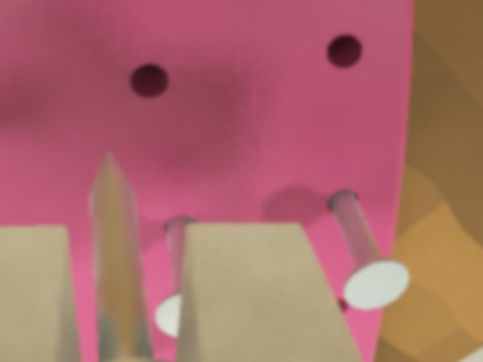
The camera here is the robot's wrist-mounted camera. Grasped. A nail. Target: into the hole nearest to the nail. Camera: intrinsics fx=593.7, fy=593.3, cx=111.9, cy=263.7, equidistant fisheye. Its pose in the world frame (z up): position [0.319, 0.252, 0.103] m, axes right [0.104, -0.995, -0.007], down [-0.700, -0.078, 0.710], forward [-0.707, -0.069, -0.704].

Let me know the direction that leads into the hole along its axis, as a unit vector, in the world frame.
[0.00, 0.00, -1.00]

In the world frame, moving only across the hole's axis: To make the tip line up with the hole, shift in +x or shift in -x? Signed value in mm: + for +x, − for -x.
-1.4

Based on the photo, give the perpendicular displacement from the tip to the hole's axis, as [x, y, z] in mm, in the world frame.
[-1.4, -5.9, 0.0]

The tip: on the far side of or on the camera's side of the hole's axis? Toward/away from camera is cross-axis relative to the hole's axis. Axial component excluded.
Camera's side

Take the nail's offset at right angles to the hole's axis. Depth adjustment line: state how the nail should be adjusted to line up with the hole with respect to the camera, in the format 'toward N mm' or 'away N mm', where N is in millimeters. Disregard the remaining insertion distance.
away 2.3 mm

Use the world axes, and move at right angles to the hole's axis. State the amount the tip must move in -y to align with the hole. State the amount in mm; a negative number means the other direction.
5.9

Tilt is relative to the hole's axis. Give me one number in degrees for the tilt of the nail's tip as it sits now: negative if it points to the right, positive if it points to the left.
+4°

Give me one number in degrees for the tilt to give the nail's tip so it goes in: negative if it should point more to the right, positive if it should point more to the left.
-4°

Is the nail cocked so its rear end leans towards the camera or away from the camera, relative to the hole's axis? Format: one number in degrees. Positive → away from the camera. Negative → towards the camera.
6

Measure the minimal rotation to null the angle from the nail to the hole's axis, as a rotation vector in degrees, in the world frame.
[-5, 6, 0]
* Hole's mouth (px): [149, 81]
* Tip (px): [108, 152]
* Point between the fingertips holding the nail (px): [127, 318]
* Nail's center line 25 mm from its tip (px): [124, 342]
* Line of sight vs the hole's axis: 28°
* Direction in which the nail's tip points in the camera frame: [-0.06, -0.78, 0.62]
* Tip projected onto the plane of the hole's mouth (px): [110, 68]
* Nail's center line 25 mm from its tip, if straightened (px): [104, 324]
